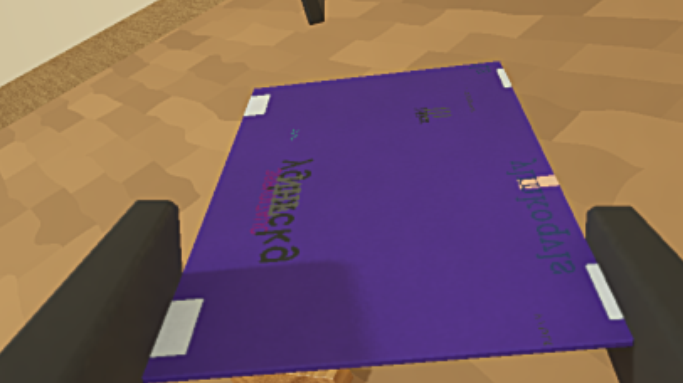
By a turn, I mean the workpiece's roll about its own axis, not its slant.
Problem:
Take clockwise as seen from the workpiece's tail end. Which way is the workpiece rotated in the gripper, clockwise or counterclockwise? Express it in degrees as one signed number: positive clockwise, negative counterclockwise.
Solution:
-6.7
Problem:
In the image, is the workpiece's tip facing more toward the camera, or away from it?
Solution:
Away
